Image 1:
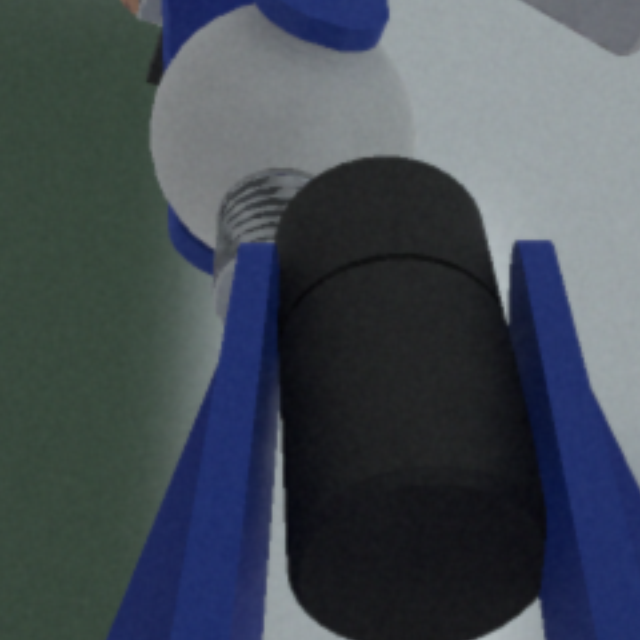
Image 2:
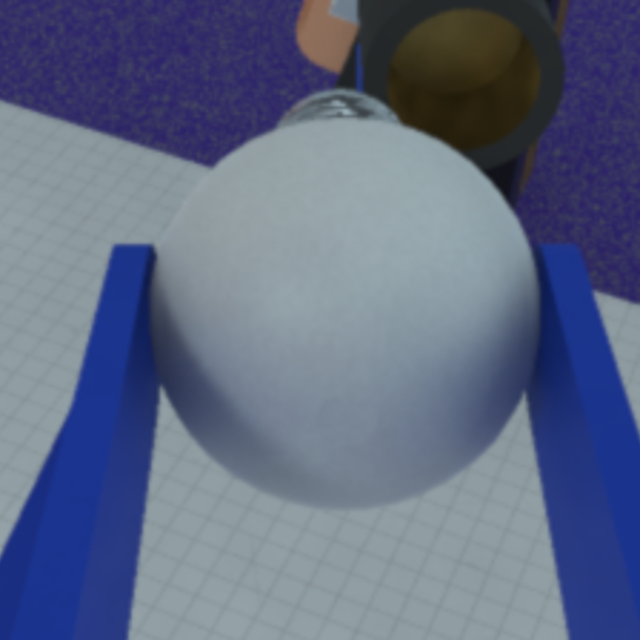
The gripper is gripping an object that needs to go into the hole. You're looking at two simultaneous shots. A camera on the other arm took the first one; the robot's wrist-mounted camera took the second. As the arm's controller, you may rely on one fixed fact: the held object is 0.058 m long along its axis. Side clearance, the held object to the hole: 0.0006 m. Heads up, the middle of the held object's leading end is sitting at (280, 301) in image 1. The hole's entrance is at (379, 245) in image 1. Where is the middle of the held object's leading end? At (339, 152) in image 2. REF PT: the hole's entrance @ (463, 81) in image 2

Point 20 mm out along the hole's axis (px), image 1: (367, 151)
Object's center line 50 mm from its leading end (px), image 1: (285, 98)
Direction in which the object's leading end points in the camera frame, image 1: [0.04, 0.61, -0.79]
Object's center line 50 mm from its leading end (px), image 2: (345, 373)
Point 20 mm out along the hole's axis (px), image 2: (477, 156)
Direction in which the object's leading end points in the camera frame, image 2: [0.02, -0.49, 0.87]
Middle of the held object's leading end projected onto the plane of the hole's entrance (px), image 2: (338, 134)
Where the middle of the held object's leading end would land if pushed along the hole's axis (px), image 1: (281, 326)
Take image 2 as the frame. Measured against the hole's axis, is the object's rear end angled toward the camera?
Yes
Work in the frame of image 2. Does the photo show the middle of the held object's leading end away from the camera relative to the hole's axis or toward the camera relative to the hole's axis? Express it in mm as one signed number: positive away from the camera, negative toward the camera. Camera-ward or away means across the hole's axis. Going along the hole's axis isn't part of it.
5
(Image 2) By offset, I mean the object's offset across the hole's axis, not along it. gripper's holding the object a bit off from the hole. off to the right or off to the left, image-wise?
to the left
